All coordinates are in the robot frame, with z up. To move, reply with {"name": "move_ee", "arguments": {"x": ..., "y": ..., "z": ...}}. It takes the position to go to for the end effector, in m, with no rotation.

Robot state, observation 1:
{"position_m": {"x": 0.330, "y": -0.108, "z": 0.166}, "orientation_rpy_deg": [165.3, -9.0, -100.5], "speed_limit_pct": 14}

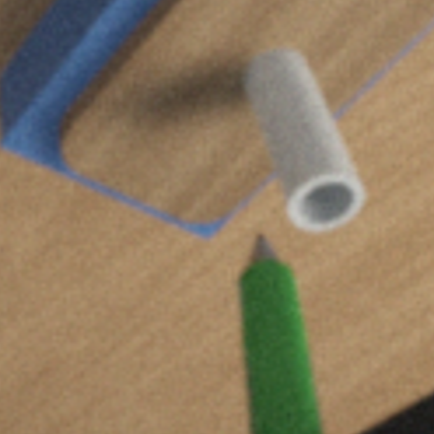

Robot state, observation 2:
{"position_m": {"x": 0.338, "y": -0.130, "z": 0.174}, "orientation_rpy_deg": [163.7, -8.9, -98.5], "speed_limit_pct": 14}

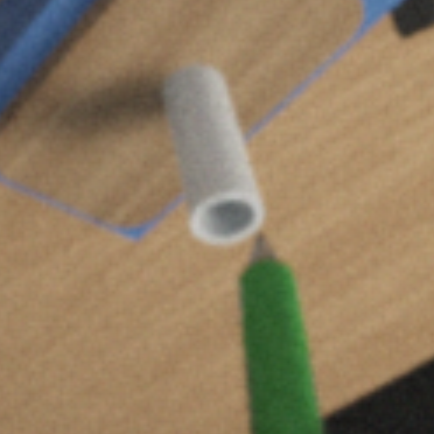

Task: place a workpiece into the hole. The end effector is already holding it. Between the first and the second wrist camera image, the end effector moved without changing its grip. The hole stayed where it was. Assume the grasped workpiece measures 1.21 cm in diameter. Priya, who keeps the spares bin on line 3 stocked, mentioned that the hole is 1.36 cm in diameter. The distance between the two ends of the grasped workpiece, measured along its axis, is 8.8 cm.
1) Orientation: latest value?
[163.7, -8.9, -98.5]

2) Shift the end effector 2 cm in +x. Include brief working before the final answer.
Now at {"x": 0.338, "y": -0.130, "z": 0.174}
Move by {"x": 0.020, "y": 0.000, "z": 0.000}
x: 0.338 + 0.020 = 0.358
y: -0.130 + 0.000 = -0.130
z: 0.174 + 0.000 = 0.174
=> {"name": "move_ee", "arguments": {"x": 0.358, "y": -0.130, "z": 0.174}}
